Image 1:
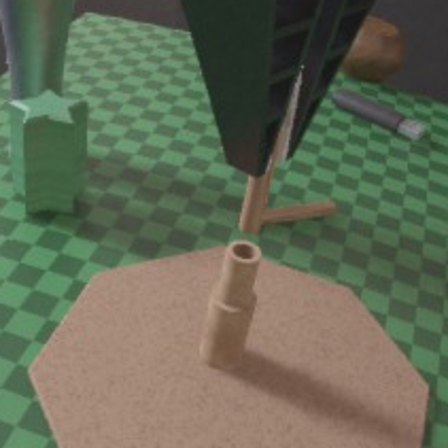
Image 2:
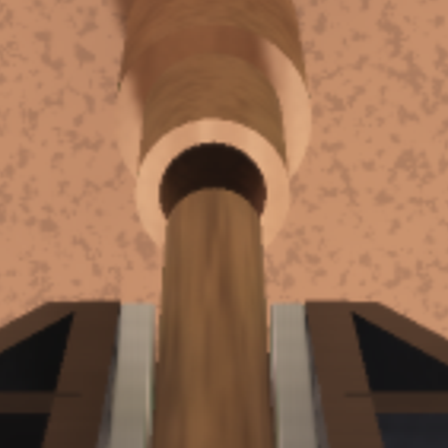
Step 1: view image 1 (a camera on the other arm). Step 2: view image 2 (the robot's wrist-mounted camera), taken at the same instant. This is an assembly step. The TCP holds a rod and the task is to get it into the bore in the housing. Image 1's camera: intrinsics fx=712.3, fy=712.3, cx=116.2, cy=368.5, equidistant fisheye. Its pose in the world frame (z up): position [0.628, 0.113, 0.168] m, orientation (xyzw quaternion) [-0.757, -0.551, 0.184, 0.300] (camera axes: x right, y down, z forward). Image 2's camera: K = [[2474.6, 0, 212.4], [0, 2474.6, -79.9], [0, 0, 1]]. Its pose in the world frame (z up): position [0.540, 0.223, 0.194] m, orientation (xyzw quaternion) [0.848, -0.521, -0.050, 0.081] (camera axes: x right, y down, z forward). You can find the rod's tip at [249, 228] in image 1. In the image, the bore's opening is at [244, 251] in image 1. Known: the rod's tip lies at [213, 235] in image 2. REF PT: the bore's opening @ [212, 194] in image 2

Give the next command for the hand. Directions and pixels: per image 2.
It's lined up and straight, so guide it straight in.
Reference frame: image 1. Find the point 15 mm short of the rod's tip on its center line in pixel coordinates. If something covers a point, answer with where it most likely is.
[259, 182]
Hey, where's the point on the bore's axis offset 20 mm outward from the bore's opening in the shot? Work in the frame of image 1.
[257, 192]
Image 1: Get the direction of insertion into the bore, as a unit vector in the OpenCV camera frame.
[-0.05, 0.66, 0.75]
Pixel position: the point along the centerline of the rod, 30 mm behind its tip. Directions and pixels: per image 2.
[212, 431]
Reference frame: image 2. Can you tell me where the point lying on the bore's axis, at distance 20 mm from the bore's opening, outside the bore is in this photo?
[212, 303]
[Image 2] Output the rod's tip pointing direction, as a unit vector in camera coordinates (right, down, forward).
[0.00, -0.18, 0.98]
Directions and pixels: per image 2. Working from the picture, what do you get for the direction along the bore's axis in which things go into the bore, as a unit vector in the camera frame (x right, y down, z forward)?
[0.00, -0.19, 0.98]
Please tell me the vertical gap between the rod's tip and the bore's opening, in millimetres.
8 mm
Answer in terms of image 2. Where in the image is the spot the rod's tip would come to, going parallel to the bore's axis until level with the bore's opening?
[213, 193]
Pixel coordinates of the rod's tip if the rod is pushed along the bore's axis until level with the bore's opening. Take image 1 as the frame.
[244, 251]
